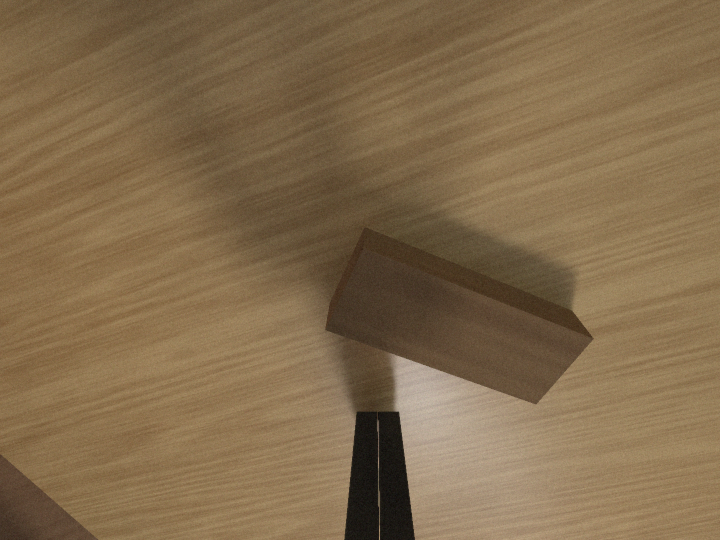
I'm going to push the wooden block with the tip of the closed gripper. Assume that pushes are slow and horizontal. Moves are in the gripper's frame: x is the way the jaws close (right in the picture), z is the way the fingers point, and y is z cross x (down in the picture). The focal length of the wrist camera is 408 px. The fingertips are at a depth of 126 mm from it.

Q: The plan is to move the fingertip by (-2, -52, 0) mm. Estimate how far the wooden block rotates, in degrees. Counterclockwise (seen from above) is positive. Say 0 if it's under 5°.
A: -33

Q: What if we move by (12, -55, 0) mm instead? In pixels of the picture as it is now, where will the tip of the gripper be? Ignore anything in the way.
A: (426, 275)
